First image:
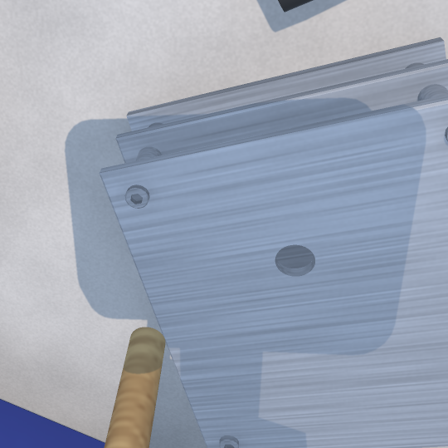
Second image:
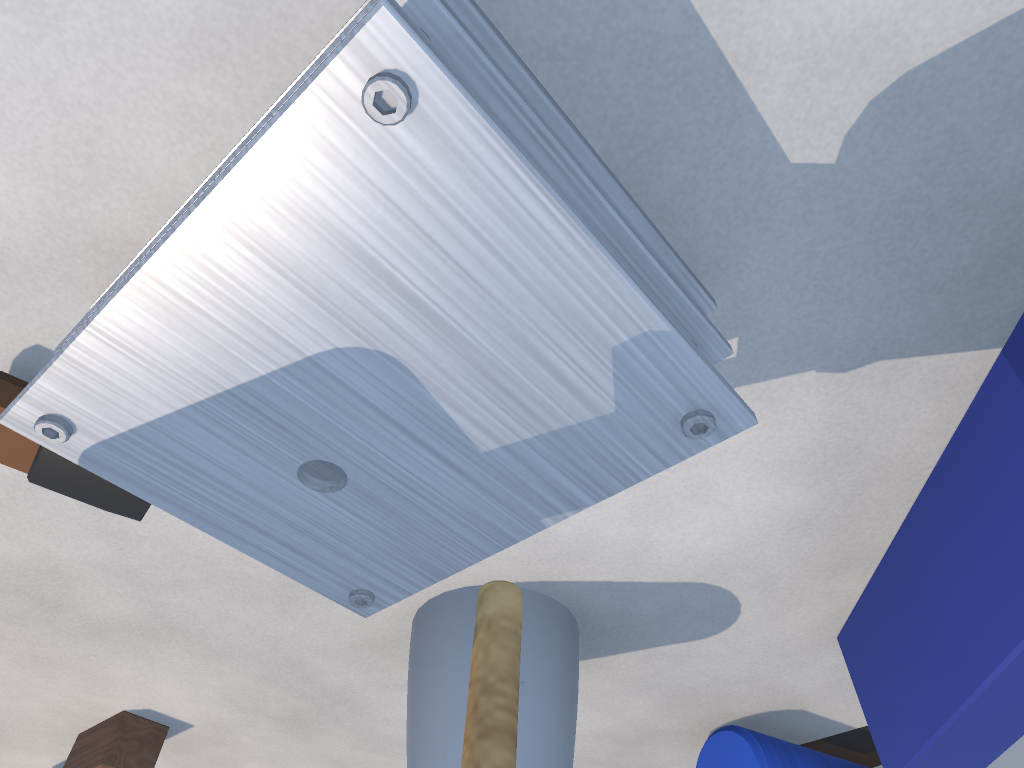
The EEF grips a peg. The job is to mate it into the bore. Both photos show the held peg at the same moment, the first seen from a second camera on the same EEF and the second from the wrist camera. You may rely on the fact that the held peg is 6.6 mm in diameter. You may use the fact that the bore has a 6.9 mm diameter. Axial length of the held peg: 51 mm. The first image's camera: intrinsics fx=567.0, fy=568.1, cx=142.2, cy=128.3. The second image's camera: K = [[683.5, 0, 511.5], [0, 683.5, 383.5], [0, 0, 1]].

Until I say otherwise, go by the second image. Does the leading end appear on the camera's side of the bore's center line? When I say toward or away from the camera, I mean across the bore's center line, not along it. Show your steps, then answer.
The second image: leading end at (500, 591), bore at (322, 476)
The first image: leading end at (148, 339), bore at (295, 260)
Let g be the gap along the axis, d the offset away from the second image's camera, and s the offset to the right in the second image
s ≈ 27.1 mm
In the second image it looks 9.7 mm out along the axis: 0.78 g + 0.61 d - 0.11 s = 9.7
In the first image it looks 12.5 mm out along the axis: 0.62 g - 0.56 d + 0.56 s = 12.5
Solving: g = 6.7 mm, d = 12.2 mm
Final answer: no
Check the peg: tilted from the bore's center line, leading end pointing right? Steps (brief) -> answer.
Leading end at (500, 591)
20 mm back along its center line: (490, 735)
If it were straight, that would be at (495, 735)
The difference has a component of 4.6 px left
At about 8.04 px/mm, that's 4.6 / 8.04 = 0.6 mm
Its tail end leans asin(0.6 / 20) = 2° that way, so its leading end points right
Final answer: yes
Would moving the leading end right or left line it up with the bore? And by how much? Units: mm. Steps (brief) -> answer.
Leading end at (500, 591), bore at (322, 476)
Gap along the axis ≈ 6.7 mm
Pushed straight in, it lands at (502, 552)
Its miss has a component of 188.5 px right
Scale that way ≈ 6.96 px/mm
Offset = 188.5 / 6.96 = 27.1 mm
Final answer: left, 27.1 mm
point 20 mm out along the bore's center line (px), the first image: (305, 348)
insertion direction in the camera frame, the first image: [0.17, -0.42, 0.89]
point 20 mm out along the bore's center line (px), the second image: (282, 610)
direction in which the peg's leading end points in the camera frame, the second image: [0.05, -0.66, 0.75]
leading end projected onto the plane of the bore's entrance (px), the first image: (153, 313)
